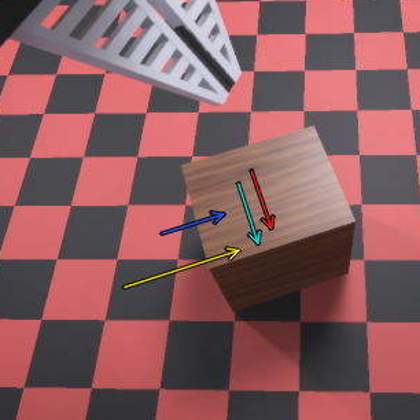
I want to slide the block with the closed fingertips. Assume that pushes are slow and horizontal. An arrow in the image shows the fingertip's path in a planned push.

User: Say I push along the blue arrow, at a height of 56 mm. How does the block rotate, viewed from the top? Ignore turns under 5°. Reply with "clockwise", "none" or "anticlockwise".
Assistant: none
